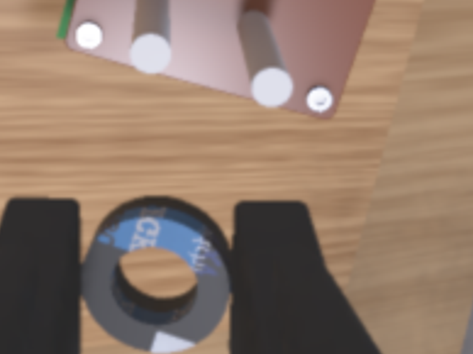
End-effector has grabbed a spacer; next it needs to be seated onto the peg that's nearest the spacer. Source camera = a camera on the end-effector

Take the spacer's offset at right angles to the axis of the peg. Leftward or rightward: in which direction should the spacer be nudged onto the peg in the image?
Leftward

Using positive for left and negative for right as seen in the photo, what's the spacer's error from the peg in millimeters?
-2.3 mm

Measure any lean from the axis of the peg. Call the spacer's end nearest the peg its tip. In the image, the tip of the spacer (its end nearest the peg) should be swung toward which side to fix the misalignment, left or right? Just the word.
left

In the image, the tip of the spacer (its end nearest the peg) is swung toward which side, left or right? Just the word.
right
